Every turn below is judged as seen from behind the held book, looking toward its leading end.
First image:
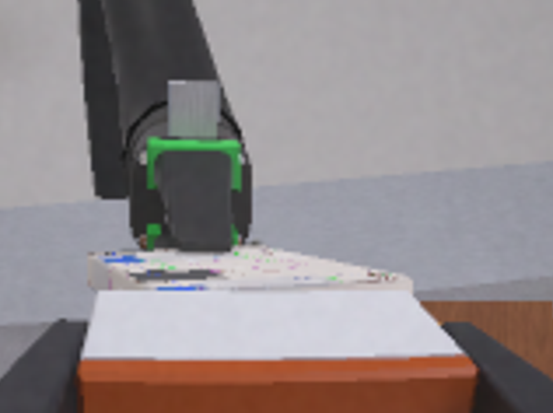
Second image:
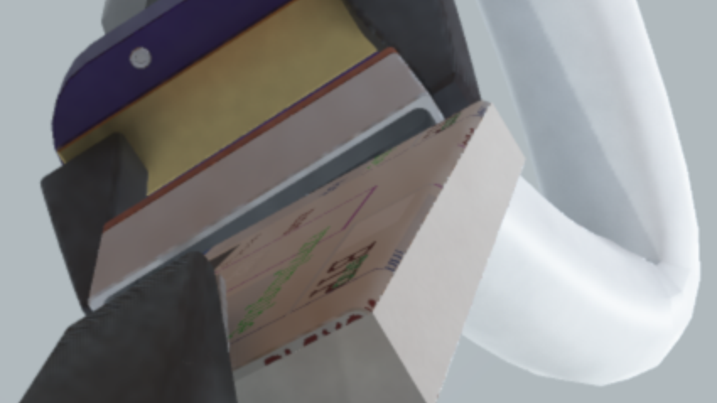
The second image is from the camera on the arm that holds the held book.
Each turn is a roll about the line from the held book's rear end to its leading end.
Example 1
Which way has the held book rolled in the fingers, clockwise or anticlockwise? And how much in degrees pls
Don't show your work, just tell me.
Anticlockwise, 1.3°
